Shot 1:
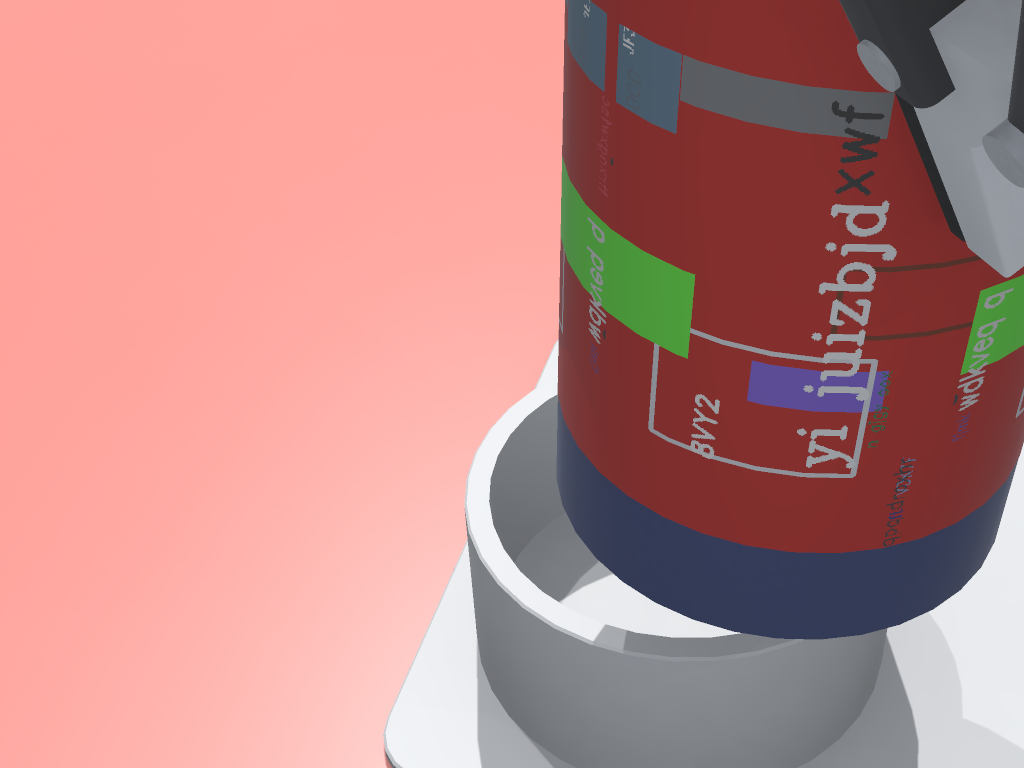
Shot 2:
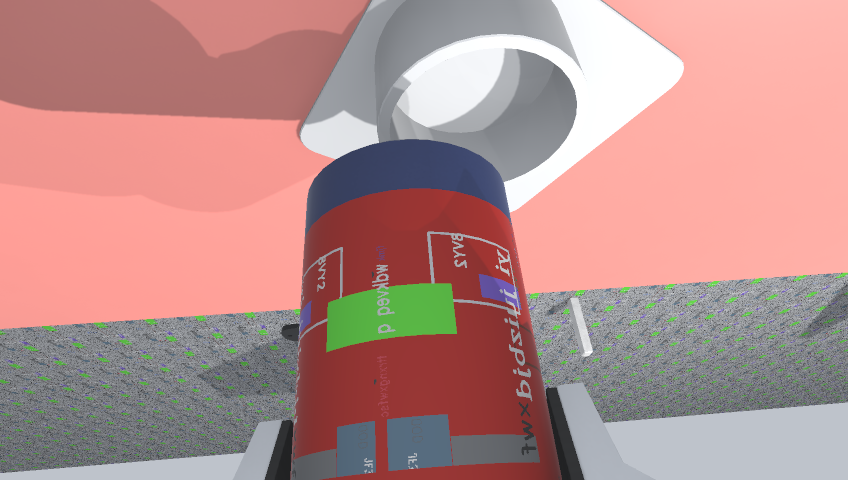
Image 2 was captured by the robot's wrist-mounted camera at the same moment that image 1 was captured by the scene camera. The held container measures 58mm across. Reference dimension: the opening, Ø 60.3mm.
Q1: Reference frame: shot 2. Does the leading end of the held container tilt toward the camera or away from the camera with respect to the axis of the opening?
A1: Toward

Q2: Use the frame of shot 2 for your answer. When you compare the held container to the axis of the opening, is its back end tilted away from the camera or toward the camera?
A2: Away

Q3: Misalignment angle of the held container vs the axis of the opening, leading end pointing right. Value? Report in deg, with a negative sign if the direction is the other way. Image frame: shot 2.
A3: 1
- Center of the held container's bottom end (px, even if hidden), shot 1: (773, 481)
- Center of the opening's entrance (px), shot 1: (681, 488)
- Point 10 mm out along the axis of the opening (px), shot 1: (683, 440)
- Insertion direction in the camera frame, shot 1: [0.05, 0.76, 0.65]
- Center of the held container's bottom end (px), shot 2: (406, 200)
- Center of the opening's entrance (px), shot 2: (482, 129)
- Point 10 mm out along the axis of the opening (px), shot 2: (487, 152)
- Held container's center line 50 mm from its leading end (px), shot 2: (418, 367)
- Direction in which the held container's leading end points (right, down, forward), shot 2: [-0.07, -0.87, 0.50]
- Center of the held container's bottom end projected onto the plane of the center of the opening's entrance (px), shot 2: (402, 139)
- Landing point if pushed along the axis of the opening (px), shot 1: (762, 605)

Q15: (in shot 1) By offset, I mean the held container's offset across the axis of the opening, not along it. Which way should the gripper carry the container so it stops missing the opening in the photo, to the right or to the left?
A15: It should carry it to the left.

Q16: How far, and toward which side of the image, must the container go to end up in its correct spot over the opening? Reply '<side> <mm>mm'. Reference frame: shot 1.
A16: left 12.9mm

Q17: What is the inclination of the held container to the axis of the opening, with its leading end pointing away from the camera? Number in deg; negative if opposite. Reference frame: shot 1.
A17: -1

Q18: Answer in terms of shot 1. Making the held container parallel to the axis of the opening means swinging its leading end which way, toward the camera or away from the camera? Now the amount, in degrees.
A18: Away, 1 degree
